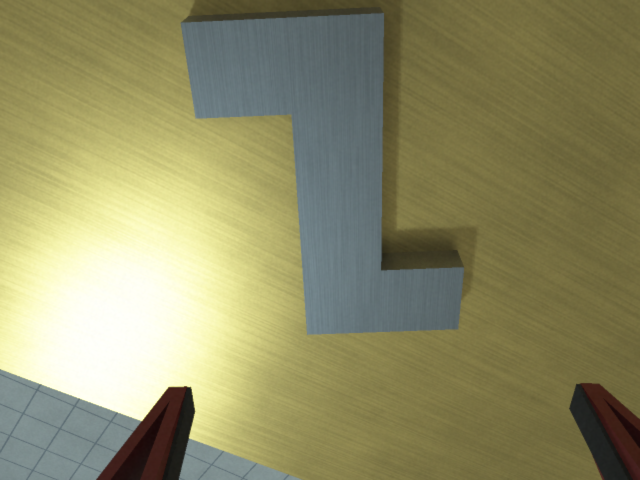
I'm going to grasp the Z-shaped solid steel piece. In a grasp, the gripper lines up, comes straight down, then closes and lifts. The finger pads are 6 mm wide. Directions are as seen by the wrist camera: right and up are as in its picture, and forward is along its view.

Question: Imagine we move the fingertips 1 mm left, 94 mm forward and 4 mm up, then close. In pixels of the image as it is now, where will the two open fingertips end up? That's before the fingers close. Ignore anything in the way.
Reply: [253, 307] and [442, 306]

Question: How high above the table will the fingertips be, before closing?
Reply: 6 mm

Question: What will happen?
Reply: A finger hits the Z-shaped solid steel piece on the way in.

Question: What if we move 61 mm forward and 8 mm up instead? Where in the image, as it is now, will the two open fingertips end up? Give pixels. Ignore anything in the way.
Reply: [243, 305] and [472, 304]

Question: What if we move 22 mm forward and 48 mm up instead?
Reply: [217, 132] and [525, 129]

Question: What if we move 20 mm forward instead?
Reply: [216, 370] and [527, 368]
